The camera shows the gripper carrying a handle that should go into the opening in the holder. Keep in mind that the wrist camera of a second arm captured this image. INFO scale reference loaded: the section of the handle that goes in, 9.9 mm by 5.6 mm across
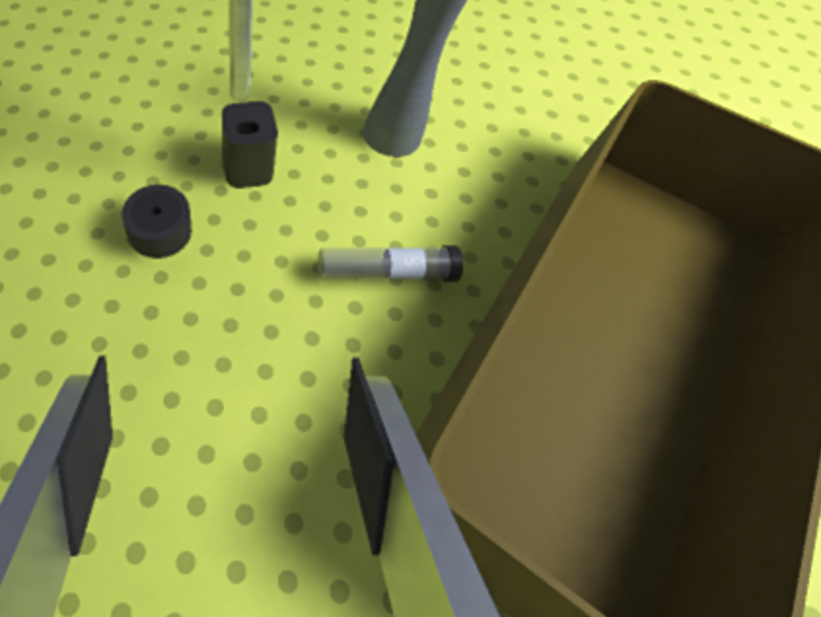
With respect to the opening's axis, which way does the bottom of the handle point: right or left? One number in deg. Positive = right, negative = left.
0

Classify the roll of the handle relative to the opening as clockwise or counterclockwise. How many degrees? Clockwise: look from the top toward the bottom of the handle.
Unclear from this view: probably between 23° clockwise and 9° counterclockwise. A closer look or another angle would help.

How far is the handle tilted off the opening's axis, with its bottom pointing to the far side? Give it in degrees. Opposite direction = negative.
0
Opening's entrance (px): (247, 127)
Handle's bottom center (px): (239, 98)
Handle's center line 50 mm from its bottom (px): (240, 5)
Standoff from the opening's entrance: 22 mm
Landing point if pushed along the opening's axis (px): (239, 131)
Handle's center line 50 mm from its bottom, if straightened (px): (241, 6)
